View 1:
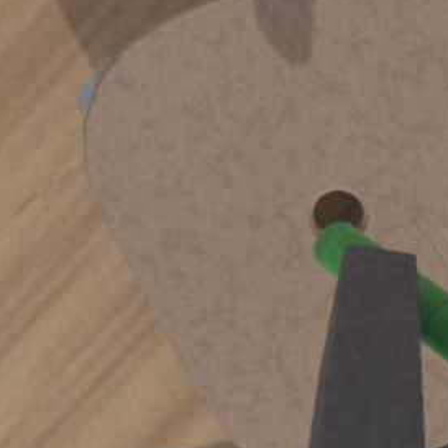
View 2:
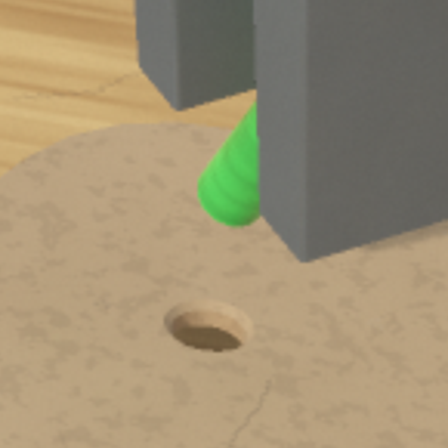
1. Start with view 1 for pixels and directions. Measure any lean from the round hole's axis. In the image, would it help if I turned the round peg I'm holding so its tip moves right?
Yes
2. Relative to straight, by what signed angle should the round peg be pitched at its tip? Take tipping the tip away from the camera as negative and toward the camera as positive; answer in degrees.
-6°
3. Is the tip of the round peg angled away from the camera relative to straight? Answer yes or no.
no
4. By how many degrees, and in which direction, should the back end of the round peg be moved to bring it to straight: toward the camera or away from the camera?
6°, toward the camera
